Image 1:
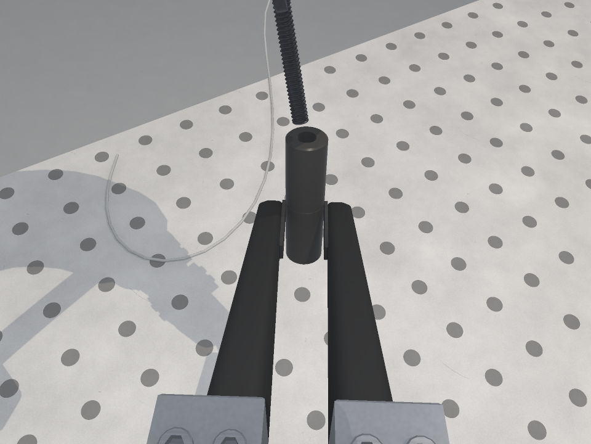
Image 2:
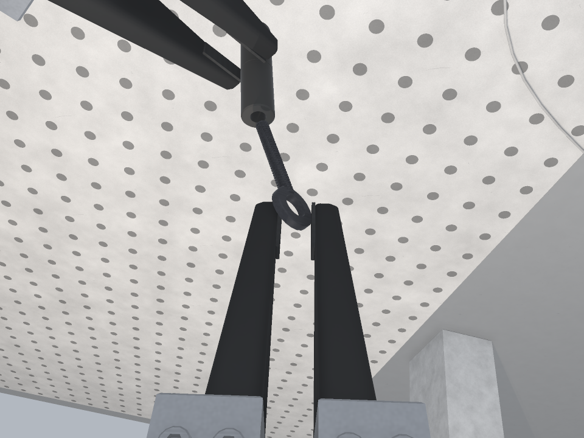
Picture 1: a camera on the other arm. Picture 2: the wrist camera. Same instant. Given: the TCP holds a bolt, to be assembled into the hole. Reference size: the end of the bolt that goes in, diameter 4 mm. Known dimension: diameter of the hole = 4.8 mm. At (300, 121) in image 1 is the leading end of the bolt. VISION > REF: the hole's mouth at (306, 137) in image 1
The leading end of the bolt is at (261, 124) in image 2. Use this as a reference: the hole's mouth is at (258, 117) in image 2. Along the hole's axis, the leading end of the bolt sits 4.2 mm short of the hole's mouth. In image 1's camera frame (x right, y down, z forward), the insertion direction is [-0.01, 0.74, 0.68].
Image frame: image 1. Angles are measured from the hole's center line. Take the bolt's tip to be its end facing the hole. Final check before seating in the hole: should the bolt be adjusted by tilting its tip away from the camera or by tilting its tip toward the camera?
It should be adjusted by tilting its tip 10° away from the camera.

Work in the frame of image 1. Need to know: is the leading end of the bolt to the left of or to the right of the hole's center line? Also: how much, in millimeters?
Left, 2 mm

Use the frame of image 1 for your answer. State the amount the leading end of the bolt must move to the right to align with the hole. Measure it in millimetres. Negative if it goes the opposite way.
2

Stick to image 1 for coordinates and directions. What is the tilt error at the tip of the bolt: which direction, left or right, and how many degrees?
Right, 10°

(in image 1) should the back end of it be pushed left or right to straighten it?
right
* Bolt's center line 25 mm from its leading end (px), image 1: (282, 8)
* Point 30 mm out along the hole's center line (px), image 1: (310, 8)
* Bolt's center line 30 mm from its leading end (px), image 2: (291, 205)
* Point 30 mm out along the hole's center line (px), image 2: (260, 198)
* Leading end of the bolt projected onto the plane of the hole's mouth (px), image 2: (261, 114)
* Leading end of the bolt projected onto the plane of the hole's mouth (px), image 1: (300, 137)
